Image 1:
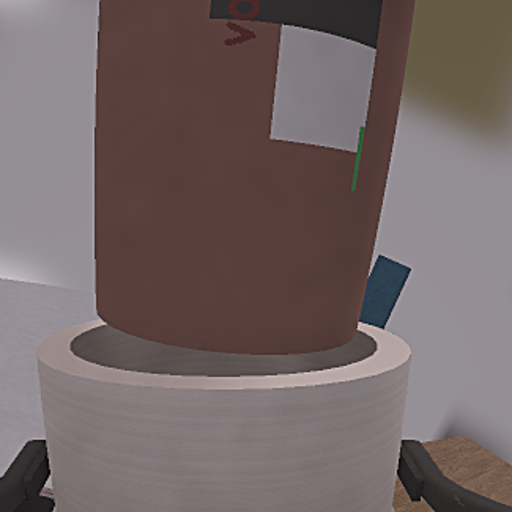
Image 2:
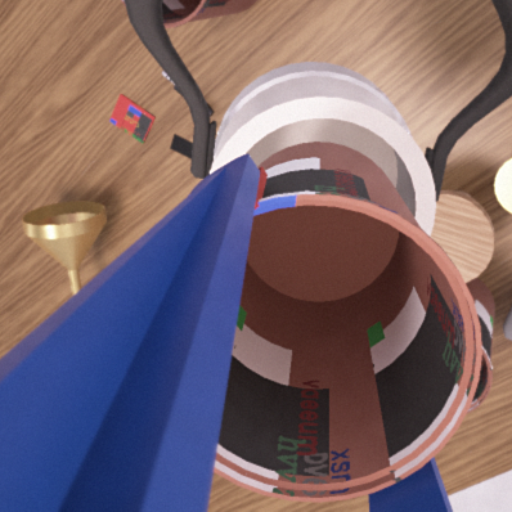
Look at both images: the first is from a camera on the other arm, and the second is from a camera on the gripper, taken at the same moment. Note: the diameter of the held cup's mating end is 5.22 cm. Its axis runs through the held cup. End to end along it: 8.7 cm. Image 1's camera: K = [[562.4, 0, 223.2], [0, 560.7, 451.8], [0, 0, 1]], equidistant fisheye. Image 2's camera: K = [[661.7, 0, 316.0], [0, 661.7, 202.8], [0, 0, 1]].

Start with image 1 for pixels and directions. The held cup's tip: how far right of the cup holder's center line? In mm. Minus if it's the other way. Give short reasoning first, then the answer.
Tip at (227, 310), cup holder at (223, 335)
Gap along the axis ≈ 4.6 mm
Pushed straight in, it lands at (227, 332)
Its miss has a component of 3.6 px right
Scale that way ≈ 4.99 px/mm
Offset = 3.6 / 4.99 = 0.7 mm
Final answer: 0.7

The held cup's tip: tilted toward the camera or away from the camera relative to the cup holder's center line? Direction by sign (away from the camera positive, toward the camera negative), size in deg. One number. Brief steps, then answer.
If it were straight, the held cup would be seen about 81° from end-on
It's seen about 75° from end-on
Its back end leans 81 - 75 = 6° toward the camera, so its tip points away from the camera
Final answer: 6

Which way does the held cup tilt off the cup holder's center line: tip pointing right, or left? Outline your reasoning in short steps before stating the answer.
Tip at (227, 310)
50 mm back along its center line: (250, 62)
If it were straight, that would be at (227, 66)
The difference has a component of 22.9 px right
At about 5.32 px/mm, that's 22.9 / 5.32 = 4.3 mm
Its back end leans asin(4.3 / 50) = 5° that way, so its tip points left
Final answer: Left

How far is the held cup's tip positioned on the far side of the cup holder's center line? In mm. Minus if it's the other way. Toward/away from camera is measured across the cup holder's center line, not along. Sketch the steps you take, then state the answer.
Image 1: tip at (227, 310), cup holder at (223, 335)
Image 2: tip at (318, 225), cup holder at (320, 212)
Let g be the gap along the axis, d the offset away from image 1's camera, and s the offset to the right in image 1
s ≈ 0.7 mm
In image 1 it looks 5.0 mm out along the axis: 0.98 g + 0.2 d = 5.0
In image 2 it looks 3.8 mm out along the axis: 0.37 g + 0.89 d - 0.28 s = 3.8
Solving: g = 4.6 mm, d = 2.6 mm
Final answer: 2.6
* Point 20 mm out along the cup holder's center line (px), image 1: (223, 234)
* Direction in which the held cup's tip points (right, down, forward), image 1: [-0.09, 0.87, 0.49]
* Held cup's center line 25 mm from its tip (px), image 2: (317, 250)
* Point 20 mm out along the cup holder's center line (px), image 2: (325, 237)
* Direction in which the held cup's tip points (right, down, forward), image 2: [0.01, -0.25, 0.97]
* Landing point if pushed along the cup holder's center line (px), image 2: (317, 219)

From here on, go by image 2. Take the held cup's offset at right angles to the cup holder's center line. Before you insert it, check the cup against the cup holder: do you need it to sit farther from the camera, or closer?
Closer

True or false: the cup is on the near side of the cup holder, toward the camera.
False

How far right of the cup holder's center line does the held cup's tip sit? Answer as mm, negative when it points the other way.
-1.4
